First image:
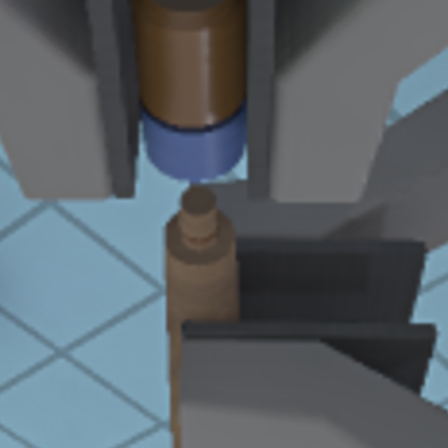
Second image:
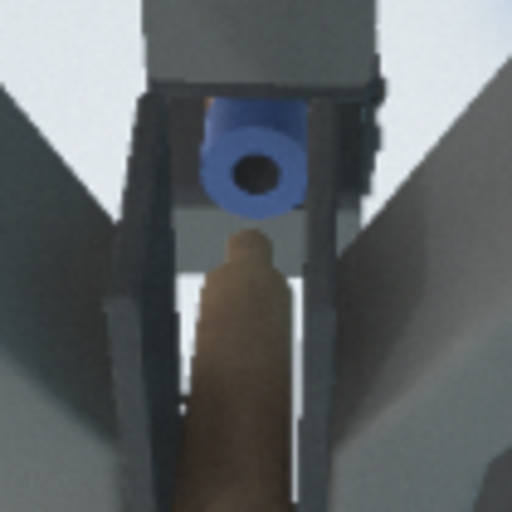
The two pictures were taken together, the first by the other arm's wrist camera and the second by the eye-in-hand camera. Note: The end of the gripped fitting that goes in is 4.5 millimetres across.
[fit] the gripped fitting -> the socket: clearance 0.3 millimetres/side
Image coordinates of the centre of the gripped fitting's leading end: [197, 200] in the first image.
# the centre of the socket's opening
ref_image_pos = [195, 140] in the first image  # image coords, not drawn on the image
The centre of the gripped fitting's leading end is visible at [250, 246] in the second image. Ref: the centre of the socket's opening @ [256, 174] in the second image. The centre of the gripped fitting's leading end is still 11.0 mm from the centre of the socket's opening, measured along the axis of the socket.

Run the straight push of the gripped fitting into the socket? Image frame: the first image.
Yes. It's lined up and straight, so slide it straight in.
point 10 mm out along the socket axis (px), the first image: [197, 194]
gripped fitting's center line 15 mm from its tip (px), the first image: [200, 270]
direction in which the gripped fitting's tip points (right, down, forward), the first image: [-0.01, -0.63, -0.77]
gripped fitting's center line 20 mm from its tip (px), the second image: [240, 397]
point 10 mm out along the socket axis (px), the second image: [252, 239]
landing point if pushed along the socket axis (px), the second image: [254, 174]
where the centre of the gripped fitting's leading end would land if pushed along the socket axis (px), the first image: [195, 141]
